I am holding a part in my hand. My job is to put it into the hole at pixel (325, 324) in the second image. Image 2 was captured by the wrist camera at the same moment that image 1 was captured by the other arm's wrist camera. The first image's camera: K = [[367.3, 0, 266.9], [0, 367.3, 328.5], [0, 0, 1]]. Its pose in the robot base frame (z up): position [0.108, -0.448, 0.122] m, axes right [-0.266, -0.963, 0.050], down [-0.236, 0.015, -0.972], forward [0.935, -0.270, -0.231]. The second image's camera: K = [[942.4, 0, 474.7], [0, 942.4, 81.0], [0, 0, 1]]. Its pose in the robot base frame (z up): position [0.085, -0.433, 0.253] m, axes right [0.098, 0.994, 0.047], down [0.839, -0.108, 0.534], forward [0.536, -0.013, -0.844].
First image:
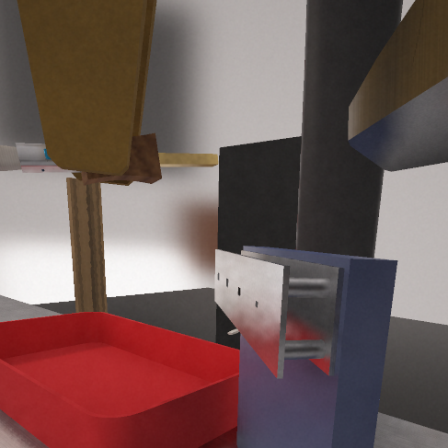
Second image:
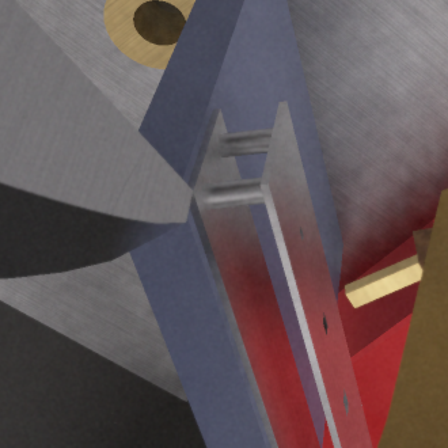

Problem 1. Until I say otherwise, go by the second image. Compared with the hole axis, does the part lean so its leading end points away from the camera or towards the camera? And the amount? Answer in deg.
Away, 6°

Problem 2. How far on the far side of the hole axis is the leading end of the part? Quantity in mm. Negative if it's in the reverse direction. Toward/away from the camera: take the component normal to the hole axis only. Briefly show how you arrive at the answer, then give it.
The second image: leading end at x=349, y=297, hole at x=325, y=324
The first image: leading end at x=215, y=160, hole at x=239, y=291
Let g be the gap along the axis, d the offset away from the second image's camera, and s the offset downward in the second image
s ≈ -4.5 mm
In the second image it looks 4.2 mm out along the axis: 0.98 g + 0.19 d = 4.2
In the first image it looks -29.1 mm across the axis (down is positive): 0.6 d - 0.8 s = -29.1
Solving: g = 14.9 mm, d = -54.5 mm
Answer: -54.5

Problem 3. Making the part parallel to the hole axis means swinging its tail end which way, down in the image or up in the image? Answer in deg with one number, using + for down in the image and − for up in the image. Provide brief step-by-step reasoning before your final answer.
Leading end at x=349, y=297
10 mm back along its center line: x=404, y=273
If it were straight, that would be at x=409, y=290
The difference has a component of 17.6 px up in the image
At about 6.16 px/mm, that's 17.6 / 6.16 = 2.9 mm
Its tail end leans asin(2.9 / 10) = 17° that way, so its leading end points down in the image
Answer: 17
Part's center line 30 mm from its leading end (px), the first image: x=65, y=159
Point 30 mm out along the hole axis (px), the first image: x=152, y=290
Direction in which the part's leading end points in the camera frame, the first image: [0.85, -0.21, 0.48]
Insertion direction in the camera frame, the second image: [-0.99, 0.11, 0.01]
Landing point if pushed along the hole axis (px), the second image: x=260, y=306
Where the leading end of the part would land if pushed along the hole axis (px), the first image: x=278, y=167
